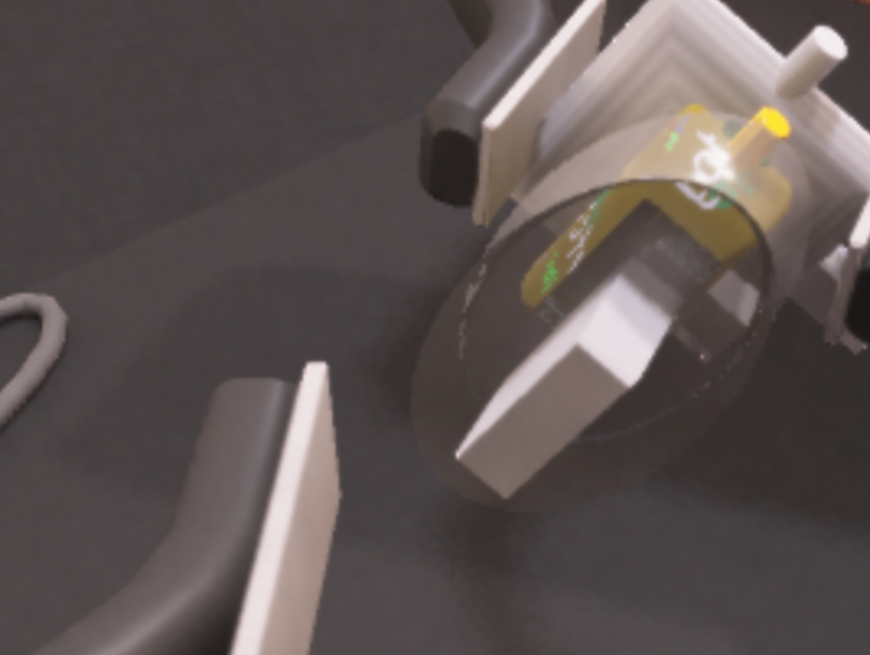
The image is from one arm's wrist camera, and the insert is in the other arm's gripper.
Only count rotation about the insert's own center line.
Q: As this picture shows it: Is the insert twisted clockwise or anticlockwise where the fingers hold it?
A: Clockwise

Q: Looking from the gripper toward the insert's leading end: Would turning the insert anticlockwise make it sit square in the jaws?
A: No

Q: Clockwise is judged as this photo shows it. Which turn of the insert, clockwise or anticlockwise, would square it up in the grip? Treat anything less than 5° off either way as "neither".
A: Anticlockwise
